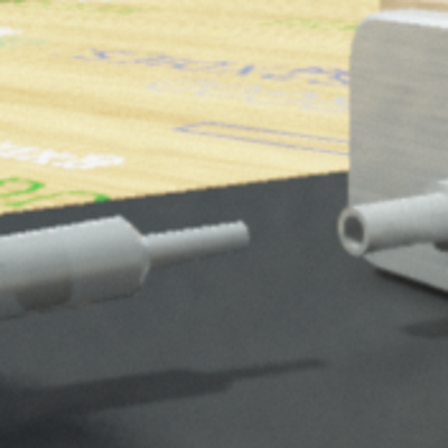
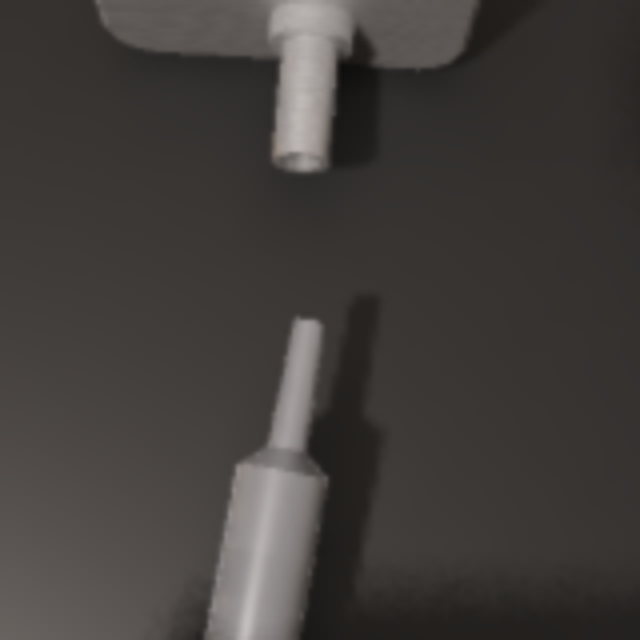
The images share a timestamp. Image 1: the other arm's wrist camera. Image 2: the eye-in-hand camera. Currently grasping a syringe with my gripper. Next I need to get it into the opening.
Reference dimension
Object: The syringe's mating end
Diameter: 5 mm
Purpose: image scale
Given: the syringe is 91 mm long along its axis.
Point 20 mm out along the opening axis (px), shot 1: (249,248)
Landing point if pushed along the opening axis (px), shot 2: (322,156)
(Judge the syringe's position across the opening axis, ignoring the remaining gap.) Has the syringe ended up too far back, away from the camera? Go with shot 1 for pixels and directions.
No
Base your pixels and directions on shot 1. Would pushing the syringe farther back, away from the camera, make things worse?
No
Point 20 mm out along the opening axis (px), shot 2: (289,302)
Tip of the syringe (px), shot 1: (242,236)
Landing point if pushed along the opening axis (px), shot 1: (365,216)
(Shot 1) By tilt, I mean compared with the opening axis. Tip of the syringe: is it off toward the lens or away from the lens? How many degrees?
Toward the lens, 6°
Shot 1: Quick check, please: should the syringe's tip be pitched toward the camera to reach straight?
No
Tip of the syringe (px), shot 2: (309,322)
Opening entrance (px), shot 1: (353,231)
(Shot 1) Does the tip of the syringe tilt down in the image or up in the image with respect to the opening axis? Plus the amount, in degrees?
Up, 1°
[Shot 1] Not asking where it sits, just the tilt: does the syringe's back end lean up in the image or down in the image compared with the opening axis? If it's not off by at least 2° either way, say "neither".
neither
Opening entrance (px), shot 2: (300,162)
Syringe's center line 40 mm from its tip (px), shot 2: (254,626)
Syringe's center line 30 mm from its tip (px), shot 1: (62,268)
